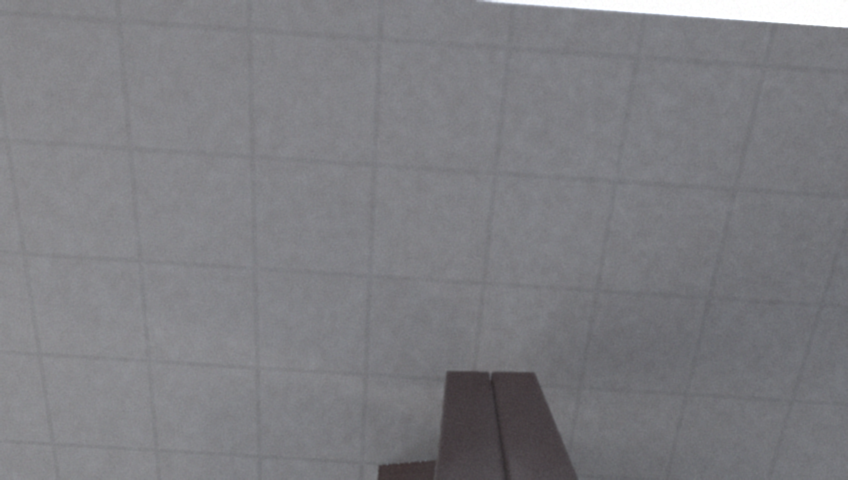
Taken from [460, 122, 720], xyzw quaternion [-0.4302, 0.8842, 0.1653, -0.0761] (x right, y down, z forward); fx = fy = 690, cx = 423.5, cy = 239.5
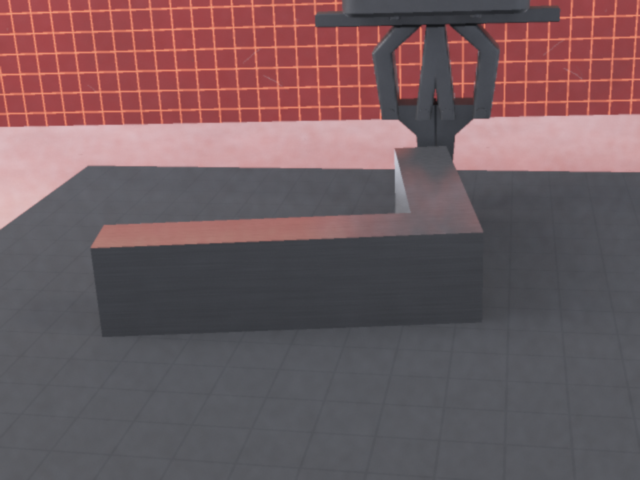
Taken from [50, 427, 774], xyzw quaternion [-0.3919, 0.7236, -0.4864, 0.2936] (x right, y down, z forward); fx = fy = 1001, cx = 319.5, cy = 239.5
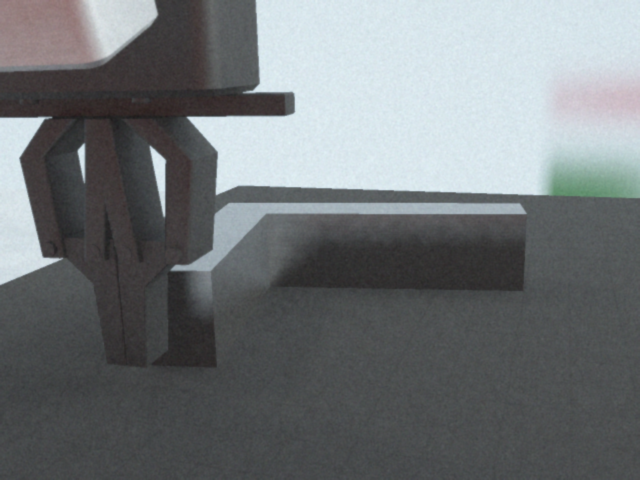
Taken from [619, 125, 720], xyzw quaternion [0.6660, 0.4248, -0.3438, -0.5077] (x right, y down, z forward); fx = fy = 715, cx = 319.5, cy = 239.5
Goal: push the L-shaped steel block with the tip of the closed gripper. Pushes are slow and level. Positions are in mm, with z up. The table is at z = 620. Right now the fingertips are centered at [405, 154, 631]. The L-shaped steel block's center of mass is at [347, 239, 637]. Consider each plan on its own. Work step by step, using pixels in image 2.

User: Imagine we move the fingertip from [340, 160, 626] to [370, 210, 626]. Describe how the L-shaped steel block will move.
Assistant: Center of mass: [349, 248]
Path: [520, 236] to [378, 242]
Looking along the push, its line passes 35 mm right of the center of mass.
Pushing on the right turns it counterclockwise.
Answer: It slides, and turns counterclockwise by about 20° (seen from above).

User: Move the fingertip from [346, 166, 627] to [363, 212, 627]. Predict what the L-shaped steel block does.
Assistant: Center of mass: [349, 248]
Path: [499, 232] to [384, 245]
Looking along the push, its line passes 24 mm right of the center of mass.
Pushing on the right turns it counterclockwise.
Answer: It slides, and turns counterclockwise by about 15° (seen from above).
